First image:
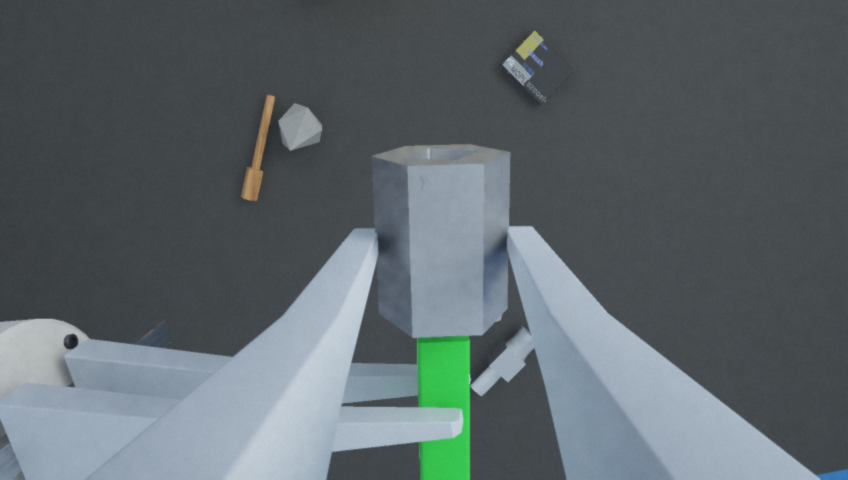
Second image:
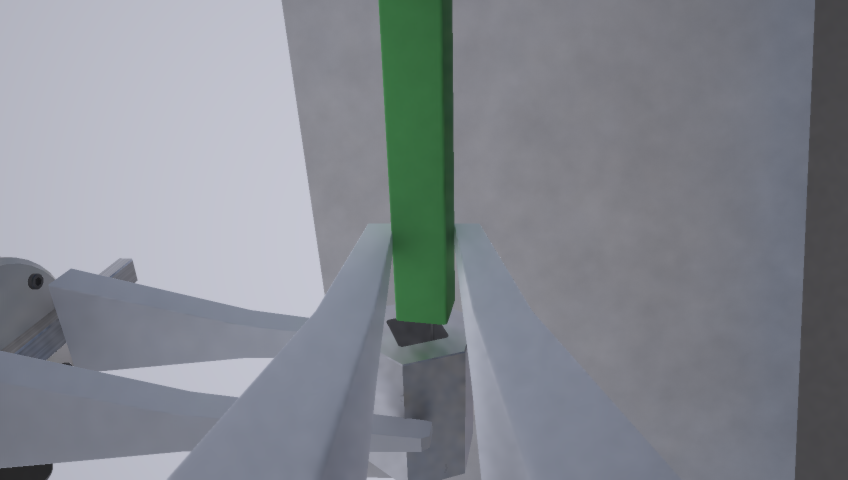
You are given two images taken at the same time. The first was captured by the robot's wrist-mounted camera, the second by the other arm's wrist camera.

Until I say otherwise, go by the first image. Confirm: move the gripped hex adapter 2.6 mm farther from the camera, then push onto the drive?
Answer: Not yet. Turn the gripped hex adapter 30.0° counterclockwise, as seen from its back end. Then make that move, and guide it straight on.
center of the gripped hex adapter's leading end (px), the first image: [443, 312]
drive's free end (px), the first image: [441, 330]
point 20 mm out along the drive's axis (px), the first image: [440, 255]
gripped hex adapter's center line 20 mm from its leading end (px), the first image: [442, 234]
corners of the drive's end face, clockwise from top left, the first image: [416, 321], [464, 319], [469, 341], [417, 343]
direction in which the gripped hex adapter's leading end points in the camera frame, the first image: [0.02, 0.95, 0.30]
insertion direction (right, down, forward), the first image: [0.02, 0.96, 0.29]
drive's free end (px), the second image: [426, 309]
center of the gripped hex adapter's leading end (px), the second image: [416, 328]
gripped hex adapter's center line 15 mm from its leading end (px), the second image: [418, 376]
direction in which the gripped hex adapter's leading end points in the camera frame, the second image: [-0.03, -0.91, -0.42]
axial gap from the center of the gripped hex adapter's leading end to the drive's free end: 6.2 mm
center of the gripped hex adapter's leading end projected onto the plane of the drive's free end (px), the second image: [416, 307]
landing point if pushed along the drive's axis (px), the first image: [443, 335]

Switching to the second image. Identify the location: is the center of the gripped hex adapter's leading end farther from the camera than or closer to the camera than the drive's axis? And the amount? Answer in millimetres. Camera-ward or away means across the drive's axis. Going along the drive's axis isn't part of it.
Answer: 0.8 mm farther

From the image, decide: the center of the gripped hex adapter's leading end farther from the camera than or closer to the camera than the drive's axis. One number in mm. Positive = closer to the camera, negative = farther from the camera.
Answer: -0.8
